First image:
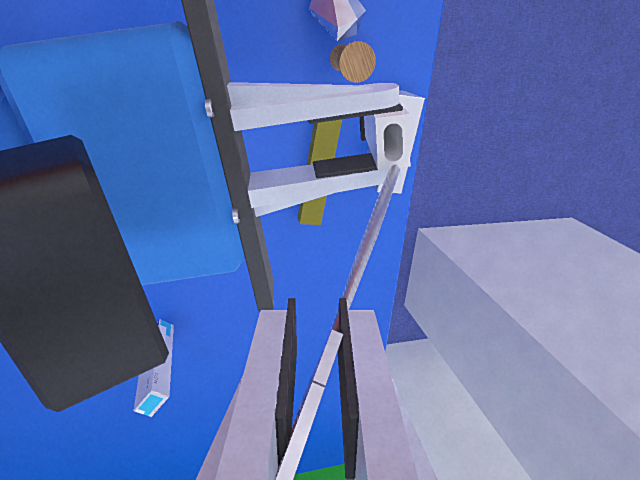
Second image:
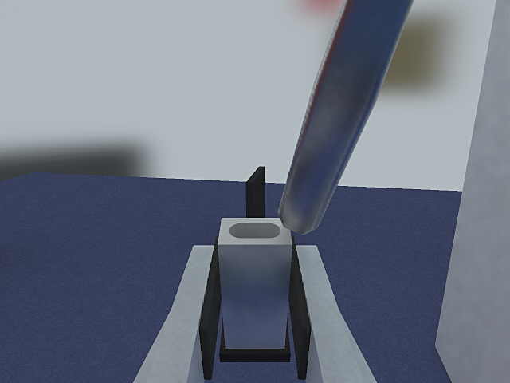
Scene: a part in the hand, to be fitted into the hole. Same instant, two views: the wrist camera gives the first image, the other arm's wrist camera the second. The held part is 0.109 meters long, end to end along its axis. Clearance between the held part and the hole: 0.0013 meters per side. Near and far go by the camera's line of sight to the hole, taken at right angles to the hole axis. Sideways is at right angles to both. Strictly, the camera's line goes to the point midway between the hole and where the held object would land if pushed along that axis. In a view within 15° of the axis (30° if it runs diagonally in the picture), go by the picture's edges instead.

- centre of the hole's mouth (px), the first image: (393, 142)
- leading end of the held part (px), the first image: (393, 172)
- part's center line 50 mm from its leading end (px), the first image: (353, 281)
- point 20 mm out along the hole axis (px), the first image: (406, 166)
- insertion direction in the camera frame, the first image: [-0.02, -0.50, 0.87]
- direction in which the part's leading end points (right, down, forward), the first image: [0.31, -0.60, 0.74]
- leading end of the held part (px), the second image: (294, 228)
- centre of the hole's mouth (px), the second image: (255, 230)
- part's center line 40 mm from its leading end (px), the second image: (355, 63)
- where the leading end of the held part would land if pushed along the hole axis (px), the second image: (294, 231)
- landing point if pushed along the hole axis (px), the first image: (392, 170)

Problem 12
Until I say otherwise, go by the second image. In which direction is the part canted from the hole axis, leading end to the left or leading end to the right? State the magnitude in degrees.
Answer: left, 8°

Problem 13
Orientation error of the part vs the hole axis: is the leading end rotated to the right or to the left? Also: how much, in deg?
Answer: left, 8°

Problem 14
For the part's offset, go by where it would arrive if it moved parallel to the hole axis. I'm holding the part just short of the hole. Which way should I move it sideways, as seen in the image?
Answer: Left.

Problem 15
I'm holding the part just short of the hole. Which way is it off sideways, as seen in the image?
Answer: Right.

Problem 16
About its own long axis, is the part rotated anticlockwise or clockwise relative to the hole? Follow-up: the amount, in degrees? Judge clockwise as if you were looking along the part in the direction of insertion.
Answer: clockwise, 22°

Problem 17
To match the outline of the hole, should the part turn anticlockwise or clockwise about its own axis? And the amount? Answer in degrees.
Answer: anticlockwise, 22°

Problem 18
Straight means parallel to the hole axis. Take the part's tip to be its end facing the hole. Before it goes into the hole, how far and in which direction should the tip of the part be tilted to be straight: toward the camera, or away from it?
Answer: 19° toward the camera

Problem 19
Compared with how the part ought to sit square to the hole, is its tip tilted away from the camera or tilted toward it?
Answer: Away from the camera

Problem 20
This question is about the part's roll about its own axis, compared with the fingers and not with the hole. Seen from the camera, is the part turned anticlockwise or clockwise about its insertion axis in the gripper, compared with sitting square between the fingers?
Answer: Clockwise

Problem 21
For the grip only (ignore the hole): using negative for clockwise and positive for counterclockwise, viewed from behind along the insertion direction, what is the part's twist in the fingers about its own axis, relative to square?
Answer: -14°
